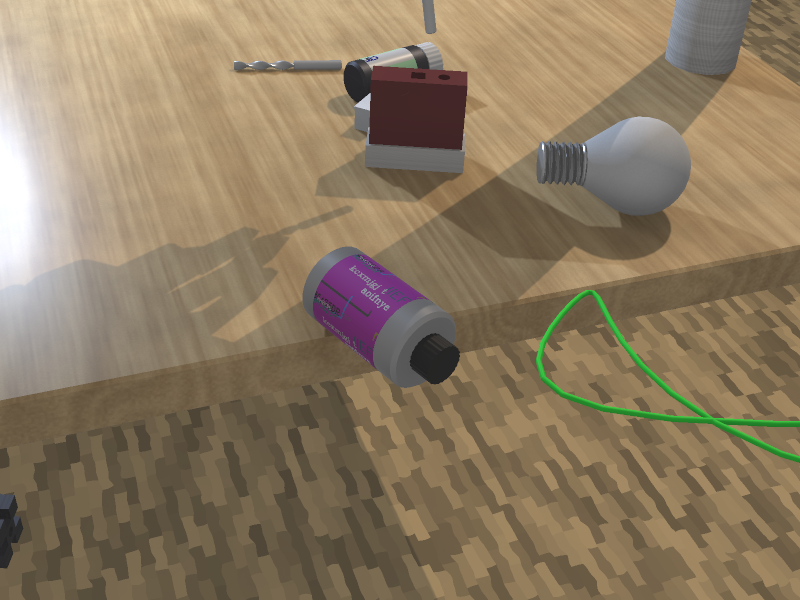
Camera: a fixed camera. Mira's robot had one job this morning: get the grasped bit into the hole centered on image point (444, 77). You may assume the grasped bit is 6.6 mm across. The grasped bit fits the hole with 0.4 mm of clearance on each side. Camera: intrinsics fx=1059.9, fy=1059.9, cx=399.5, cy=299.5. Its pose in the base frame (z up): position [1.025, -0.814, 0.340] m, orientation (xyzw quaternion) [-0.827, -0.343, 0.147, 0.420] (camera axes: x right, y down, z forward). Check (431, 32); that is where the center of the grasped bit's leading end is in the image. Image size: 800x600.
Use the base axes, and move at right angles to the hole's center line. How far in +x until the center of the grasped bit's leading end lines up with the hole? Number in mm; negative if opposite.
6

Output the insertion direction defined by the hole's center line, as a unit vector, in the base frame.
[0.00, 0.00, -1.00]

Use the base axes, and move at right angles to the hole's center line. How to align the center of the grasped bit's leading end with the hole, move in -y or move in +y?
+y

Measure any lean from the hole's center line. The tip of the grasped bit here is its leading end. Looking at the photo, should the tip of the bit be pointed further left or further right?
It should be pointed further left.

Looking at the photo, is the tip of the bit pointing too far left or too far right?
It's pointing too far right.

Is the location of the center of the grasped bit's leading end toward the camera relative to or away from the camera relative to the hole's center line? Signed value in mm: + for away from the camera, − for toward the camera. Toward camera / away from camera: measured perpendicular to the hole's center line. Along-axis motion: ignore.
-1

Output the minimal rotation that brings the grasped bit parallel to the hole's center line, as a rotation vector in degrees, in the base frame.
[-1, 12, 0]
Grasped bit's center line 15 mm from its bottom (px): (428, 7)
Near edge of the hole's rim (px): (444, 79)
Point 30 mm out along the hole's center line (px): (447, 30)
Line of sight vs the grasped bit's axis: 75 degrees
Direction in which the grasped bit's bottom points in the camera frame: [0.12, 0.87, 0.48]
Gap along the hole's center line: 29 mm
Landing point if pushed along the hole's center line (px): (428, 77)
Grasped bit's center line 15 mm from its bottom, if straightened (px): (432, 8)
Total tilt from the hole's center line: 12 degrees
